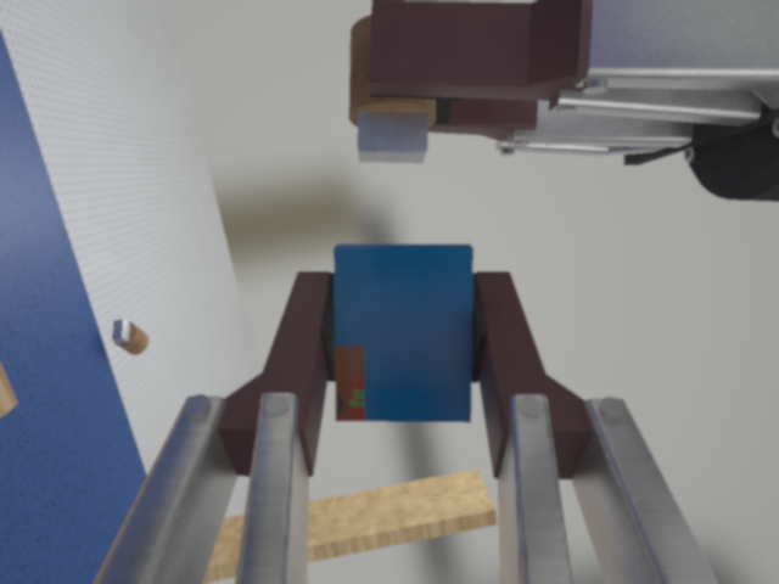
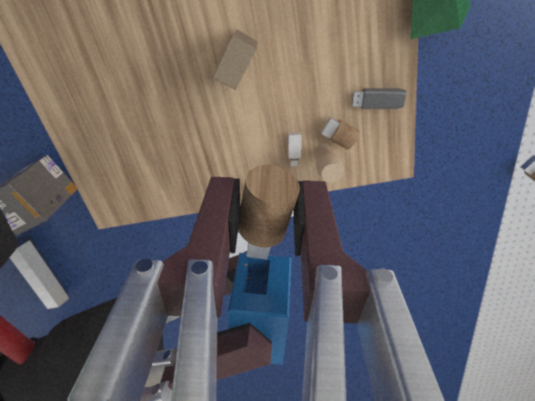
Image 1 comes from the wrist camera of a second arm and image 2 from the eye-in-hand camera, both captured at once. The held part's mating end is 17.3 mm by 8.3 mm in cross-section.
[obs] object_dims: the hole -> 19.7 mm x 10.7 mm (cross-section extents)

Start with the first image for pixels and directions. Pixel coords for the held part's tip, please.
(391, 157)

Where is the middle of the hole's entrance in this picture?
(391, 244)

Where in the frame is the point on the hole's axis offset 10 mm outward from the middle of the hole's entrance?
(391, 205)

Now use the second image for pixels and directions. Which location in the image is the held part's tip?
(257, 242)

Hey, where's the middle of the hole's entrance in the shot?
(256, 275)

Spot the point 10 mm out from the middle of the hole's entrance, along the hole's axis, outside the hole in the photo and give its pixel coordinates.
(257, 261)

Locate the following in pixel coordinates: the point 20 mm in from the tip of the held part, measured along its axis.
(266, 208)

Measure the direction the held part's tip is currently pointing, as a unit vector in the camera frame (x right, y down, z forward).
[-0.19, 0.74, 0.65]

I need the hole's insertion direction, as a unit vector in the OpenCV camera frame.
[-0.03, 0.77, 0.64]

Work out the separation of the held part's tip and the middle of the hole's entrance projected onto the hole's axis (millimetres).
21.9

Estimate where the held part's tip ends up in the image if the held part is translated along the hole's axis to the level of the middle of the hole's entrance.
(256, 275)

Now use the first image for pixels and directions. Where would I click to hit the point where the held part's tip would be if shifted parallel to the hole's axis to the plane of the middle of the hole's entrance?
(392, 244)

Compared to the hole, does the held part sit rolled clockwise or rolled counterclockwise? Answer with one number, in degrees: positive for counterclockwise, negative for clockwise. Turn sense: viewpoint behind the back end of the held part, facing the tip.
+3

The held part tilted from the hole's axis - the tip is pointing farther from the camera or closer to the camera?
Closer

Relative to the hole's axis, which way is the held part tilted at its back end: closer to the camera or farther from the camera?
Farther

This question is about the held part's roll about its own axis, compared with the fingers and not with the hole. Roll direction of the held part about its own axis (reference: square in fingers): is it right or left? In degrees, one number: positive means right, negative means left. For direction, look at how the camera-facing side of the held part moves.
0

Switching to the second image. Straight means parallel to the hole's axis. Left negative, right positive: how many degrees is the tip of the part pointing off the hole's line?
-9°

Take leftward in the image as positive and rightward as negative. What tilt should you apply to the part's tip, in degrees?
-9°
